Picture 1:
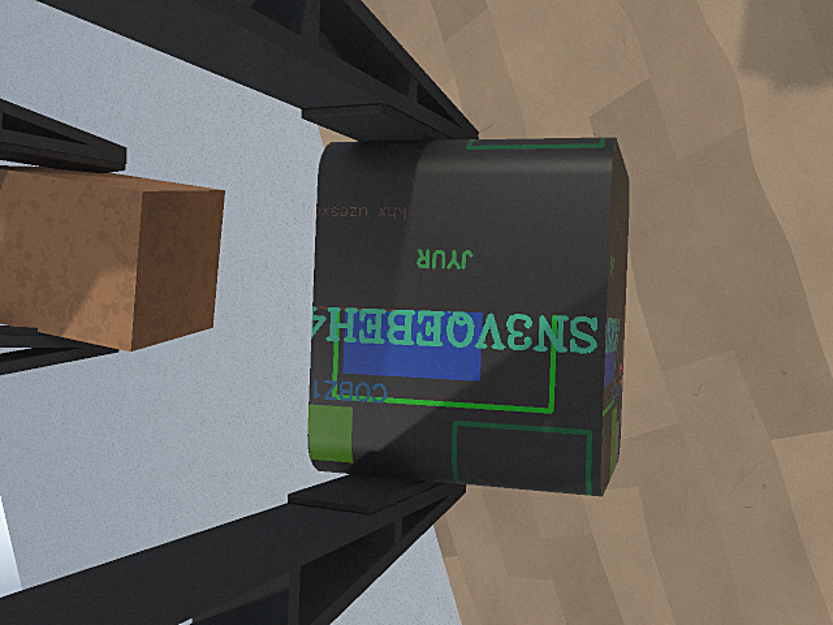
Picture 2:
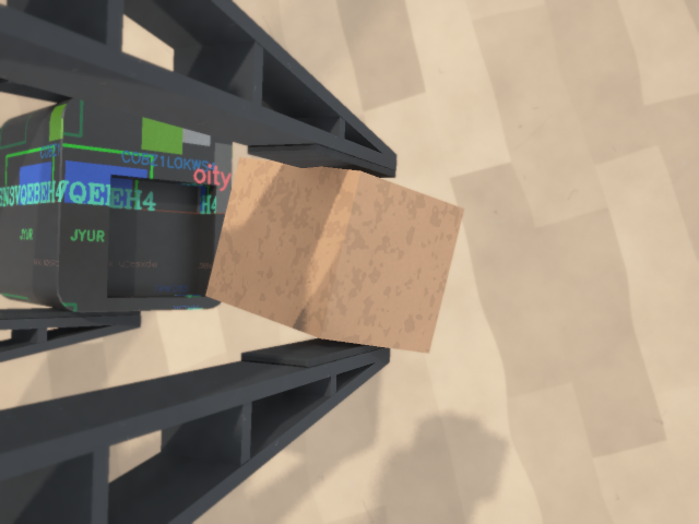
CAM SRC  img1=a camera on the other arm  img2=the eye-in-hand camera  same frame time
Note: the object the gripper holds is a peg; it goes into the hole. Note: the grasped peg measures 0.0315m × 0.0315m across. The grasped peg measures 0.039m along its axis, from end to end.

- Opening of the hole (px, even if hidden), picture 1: (372, 268)
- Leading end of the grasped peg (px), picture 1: (181, 265)
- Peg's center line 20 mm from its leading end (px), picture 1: (100, 251)
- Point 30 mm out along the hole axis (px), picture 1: (230, 265)
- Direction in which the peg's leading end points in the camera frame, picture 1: [0.95, 0.17, -0.28]
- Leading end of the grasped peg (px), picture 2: (277, 240)
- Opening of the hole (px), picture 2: (164, 238)
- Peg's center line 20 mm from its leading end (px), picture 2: (333, 253)
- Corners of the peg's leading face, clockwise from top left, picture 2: (239, 157), (341, 190), (311, 313), (205, 295)
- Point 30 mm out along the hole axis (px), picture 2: (225, 239)
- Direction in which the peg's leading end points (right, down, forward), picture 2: [-0.67, -0.16, 0.73]
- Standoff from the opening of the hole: 44.1 mm
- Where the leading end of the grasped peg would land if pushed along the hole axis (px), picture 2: (181, 239)
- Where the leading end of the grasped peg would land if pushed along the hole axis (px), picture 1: (380, 270)
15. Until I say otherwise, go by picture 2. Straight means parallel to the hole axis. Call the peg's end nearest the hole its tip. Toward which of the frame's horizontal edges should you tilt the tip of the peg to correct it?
Toward the bottom edge
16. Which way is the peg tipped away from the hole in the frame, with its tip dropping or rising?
rising
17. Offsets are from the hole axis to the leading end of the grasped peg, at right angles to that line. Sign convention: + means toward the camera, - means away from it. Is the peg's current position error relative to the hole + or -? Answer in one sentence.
The error is -.
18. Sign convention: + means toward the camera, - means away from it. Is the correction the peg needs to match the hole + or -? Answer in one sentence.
The correction is +.
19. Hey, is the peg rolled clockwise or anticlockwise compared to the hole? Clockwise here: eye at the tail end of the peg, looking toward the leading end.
Clockwise
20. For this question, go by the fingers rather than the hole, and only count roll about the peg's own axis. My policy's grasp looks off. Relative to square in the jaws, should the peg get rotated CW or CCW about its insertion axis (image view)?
CCW
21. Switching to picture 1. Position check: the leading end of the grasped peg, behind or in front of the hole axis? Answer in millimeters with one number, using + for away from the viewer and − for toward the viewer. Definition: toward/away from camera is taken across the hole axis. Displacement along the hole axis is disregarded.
+5.1
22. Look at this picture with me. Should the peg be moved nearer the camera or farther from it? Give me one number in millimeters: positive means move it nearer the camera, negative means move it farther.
+5.1 mm
